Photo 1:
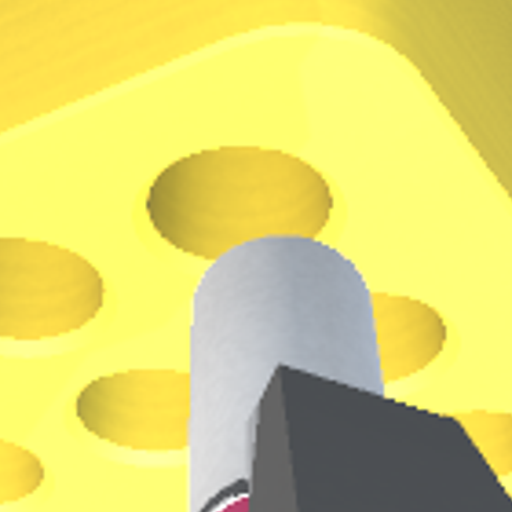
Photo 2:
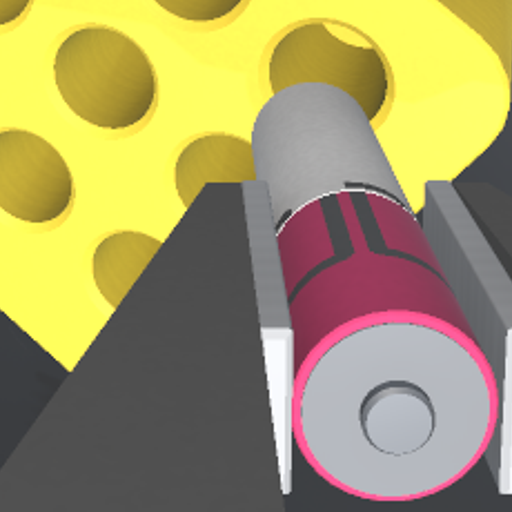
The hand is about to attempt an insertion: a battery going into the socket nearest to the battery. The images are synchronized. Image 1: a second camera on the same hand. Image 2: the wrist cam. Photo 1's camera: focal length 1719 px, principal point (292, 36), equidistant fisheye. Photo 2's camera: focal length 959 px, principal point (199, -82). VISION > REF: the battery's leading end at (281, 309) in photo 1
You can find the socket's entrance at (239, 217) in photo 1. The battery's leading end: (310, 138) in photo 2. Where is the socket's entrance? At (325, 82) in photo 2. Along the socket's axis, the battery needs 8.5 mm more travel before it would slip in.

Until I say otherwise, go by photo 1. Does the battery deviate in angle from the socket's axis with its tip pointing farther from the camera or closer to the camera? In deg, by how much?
Farther, 20°

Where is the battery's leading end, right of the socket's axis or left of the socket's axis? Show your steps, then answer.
Tip at (281, 309), socket at (239, 217)
Gap along the axis ≈ 8.5 mm
Pushed straight in, it lands at (278, 226)
Its miss has a component of 38.3 px right
Scale that way ≈ 12.2 px/mm
Offset = 38.3 / 12.2 = 3.1 mm
Final answer: Right

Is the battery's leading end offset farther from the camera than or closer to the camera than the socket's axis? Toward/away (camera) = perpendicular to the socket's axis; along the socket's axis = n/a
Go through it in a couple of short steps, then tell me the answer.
Photo 1: tip at (281, 309), socket at (239, 217)
Photo 2: tip at (310, 138), socket at (325, 82)
Let g be the gap along the axis, d the offset away from photo 1's camera, and s the offset to the right in photo 1
s ≈ 3.1 mm
In photo 1 it looks 7.4 mm out along the axis: 0.77 g + 0.63 d - 0.01 s = 7.4
In photo 2 it looks 1.3 mm across the axis (right is positive): -0.7 d + 0.71 s = 1.3
Solving: g = 8.6 mm, d = 1.3 mm
Final answer: Farther
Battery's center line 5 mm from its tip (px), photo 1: (283, 345)
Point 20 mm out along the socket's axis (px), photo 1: (243, 424)
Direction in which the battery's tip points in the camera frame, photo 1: [-0.04, -0.41, 0.91]
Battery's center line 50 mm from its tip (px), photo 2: (395, 411)
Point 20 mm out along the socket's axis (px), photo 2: (288, 160)
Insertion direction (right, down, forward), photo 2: [0.32, -0.27, 0.91]
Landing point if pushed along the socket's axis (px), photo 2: (324, 107)
